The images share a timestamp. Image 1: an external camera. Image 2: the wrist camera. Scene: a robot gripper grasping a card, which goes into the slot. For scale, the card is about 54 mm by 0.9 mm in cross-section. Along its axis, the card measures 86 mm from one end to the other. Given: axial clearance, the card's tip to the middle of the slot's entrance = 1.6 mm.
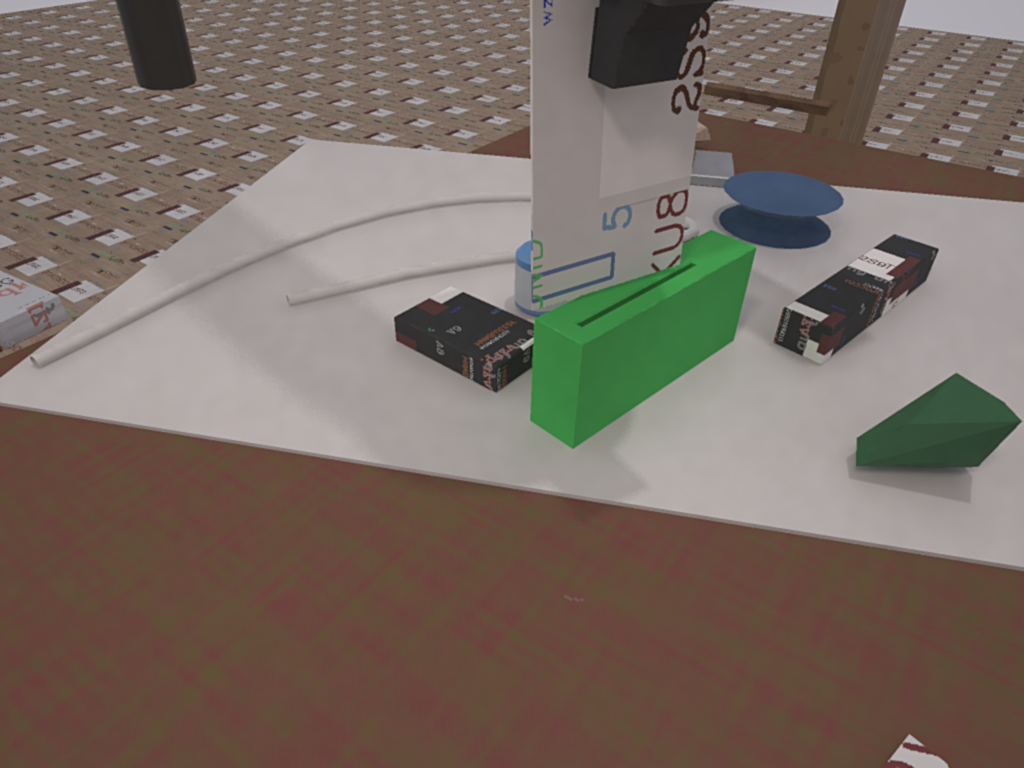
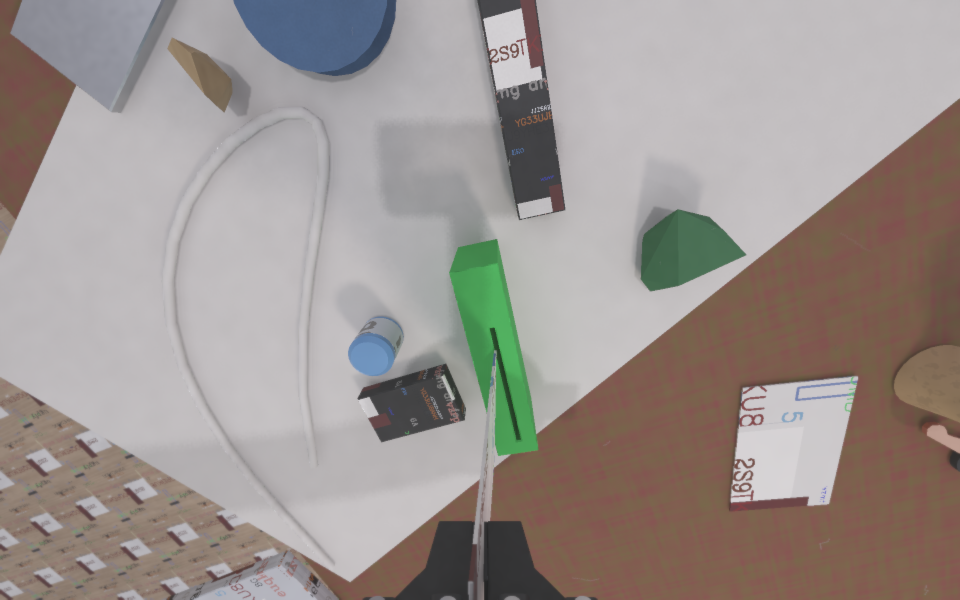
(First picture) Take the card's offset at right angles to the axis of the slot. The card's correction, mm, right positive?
9.4 mm
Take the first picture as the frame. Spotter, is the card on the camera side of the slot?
Yes
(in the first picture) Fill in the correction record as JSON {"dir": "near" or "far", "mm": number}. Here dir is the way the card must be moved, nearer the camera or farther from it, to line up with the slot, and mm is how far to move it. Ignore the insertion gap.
{"dir": "far", "mm": 2.1}
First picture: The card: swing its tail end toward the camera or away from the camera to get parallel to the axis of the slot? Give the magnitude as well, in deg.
2 degrees toward
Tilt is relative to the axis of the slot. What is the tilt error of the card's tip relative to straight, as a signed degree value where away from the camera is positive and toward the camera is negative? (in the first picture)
-2°
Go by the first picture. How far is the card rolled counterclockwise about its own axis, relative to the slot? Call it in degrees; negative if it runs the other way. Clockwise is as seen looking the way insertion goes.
-13
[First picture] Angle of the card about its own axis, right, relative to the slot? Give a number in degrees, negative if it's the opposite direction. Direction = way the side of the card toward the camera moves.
-13
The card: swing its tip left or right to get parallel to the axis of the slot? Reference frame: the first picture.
Left
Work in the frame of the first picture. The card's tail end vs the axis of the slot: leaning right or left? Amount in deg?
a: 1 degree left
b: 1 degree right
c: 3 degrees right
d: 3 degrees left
d
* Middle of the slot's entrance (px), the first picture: (640, 291)
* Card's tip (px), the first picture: (609, 286)
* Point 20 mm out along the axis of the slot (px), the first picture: (650, 228)
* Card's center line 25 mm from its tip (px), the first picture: (614, 204)
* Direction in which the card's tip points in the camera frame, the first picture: [0.02, 0.82, 0.58]
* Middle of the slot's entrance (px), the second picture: (506, 388)
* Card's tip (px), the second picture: (494, 407)
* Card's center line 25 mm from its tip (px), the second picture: (490, 452)
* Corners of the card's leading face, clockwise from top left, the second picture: (494, 353), (496, 353), (494, 455), (492, 455)
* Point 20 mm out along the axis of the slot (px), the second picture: (507, 420)
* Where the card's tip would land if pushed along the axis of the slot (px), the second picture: (494, 405)
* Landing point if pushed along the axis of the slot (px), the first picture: (608, 290)
